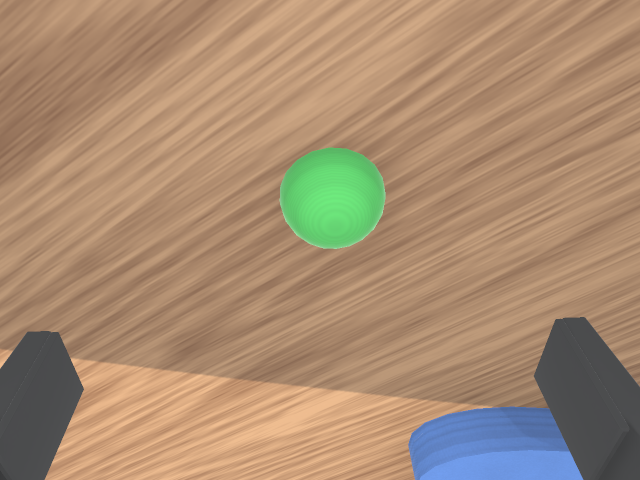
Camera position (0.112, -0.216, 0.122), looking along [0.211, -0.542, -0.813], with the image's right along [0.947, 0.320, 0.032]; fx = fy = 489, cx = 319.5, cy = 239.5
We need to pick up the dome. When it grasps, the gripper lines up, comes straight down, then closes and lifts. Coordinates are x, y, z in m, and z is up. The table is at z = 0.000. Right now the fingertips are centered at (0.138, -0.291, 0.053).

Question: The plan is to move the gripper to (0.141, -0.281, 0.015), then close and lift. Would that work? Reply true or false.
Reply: false

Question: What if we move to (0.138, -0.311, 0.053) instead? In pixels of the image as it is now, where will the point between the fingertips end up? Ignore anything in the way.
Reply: (284, 409)

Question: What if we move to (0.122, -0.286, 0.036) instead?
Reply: (247, 267)
